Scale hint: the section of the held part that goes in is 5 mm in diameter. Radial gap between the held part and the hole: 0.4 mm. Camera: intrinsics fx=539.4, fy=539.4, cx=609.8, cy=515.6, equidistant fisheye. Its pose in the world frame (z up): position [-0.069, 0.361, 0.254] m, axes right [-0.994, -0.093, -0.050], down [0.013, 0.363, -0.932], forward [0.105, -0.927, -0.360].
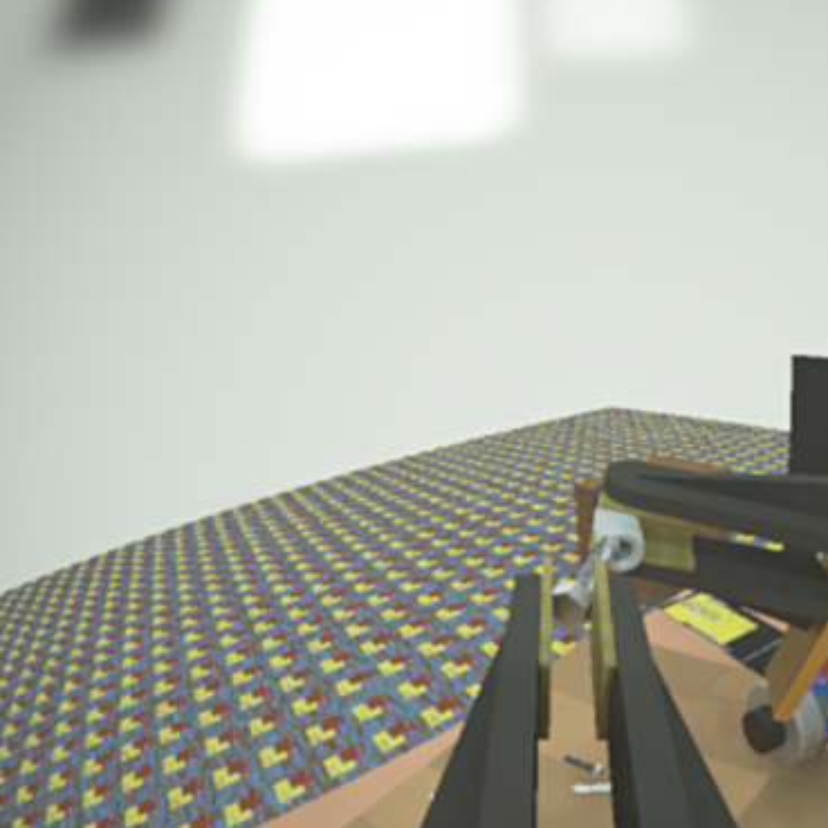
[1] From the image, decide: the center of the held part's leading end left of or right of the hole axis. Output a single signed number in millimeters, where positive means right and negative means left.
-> -2.4
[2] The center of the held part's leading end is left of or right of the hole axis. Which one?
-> left
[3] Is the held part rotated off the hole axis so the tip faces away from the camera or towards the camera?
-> away
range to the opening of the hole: 12.6 cm
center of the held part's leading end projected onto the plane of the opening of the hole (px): (609, 541)
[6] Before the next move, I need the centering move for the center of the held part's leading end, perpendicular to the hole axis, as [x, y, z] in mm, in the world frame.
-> [-2.6, -0.9, -3.3]
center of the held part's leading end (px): (609, 544)
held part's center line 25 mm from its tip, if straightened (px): (618, 614)
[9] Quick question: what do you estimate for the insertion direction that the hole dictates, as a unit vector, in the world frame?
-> [0.16, -0.98, 0.15]
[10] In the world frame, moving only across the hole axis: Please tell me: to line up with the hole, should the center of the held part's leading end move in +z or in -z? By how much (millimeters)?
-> -z, 3.3 mm
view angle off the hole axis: 34 deg
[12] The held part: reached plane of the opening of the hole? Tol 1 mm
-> yes
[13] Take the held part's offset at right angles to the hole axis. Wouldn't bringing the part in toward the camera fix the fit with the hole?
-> No
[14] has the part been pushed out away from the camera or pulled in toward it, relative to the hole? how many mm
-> pulled in toward the camera, 3.5 mm
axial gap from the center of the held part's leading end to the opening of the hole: 1.0 mm
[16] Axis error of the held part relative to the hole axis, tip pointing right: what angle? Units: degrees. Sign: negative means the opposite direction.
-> 21
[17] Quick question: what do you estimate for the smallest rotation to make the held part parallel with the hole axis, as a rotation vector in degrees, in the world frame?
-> [-4, 3, 21]
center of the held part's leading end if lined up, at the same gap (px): (621, 555)
